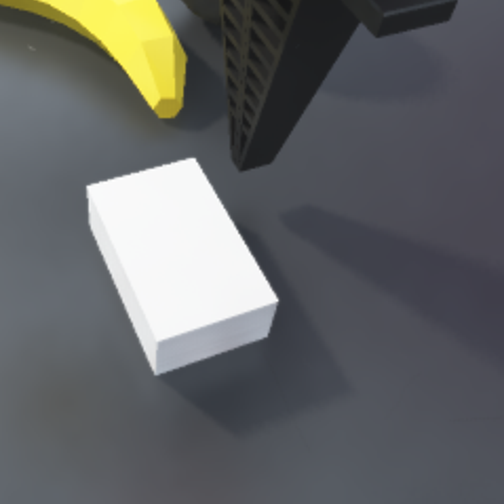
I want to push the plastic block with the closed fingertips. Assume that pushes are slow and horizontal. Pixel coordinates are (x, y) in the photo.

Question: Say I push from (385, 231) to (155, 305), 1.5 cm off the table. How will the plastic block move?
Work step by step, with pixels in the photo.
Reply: In the photo, it goes mostly left.
The center of mass is at (175, 260). Projected to the push's height, it's at (176, 251).
The push's line passes below the center of mass.
Pushing left, below the center of mass, turns it clockwise.
Answer: It slides, and turns clockwise by about 50° (seen from above).
